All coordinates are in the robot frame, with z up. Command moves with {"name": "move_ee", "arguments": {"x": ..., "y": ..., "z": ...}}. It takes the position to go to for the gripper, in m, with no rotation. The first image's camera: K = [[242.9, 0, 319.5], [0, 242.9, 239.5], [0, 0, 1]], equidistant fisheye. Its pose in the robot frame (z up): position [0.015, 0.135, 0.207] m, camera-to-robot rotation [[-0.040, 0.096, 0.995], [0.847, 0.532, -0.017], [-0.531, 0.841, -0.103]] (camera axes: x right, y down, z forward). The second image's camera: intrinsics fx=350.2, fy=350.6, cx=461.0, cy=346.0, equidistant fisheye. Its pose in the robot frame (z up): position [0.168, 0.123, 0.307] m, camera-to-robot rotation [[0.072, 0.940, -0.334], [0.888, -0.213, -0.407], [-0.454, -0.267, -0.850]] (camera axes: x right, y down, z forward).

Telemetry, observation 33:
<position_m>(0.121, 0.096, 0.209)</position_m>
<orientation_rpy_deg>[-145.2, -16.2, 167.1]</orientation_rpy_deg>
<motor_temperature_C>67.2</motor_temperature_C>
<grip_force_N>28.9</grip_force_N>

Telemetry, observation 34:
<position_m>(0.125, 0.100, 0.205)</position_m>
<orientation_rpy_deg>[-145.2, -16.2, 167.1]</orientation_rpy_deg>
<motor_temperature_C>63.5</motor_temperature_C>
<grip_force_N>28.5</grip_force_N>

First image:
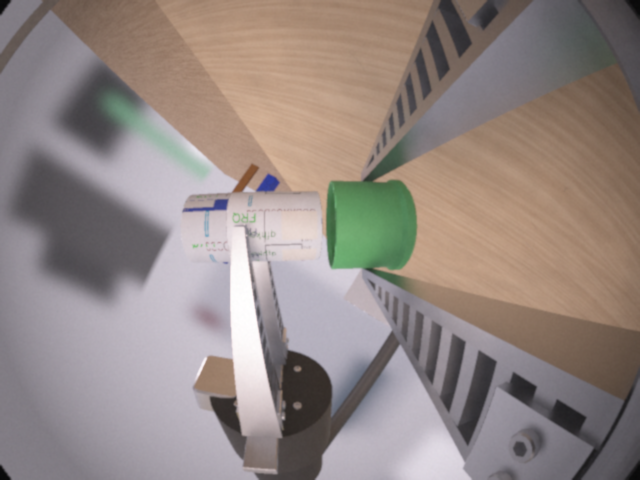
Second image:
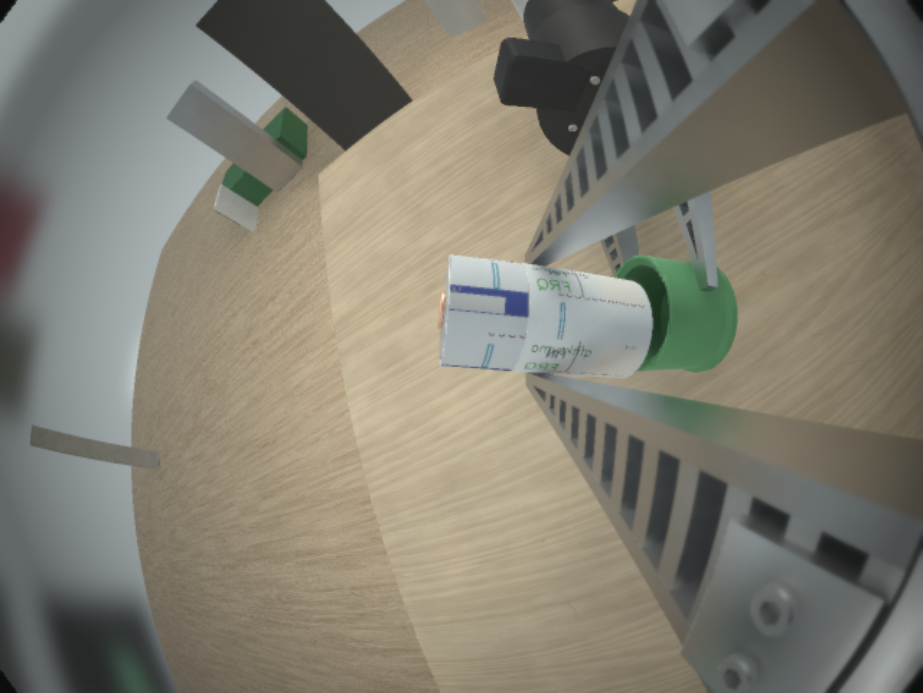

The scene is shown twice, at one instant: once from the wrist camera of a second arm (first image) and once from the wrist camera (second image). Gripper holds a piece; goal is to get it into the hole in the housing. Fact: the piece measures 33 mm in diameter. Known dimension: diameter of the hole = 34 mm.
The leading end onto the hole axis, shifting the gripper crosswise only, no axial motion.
{"name": "move_ee", "arguments": {"x": 0.119, "y": 0.101, "z": 0.206}}

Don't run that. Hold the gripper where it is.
{"name": "move_ee", "arguments": {"x": 0.125, "y": 0.100, "z": 0.205}}
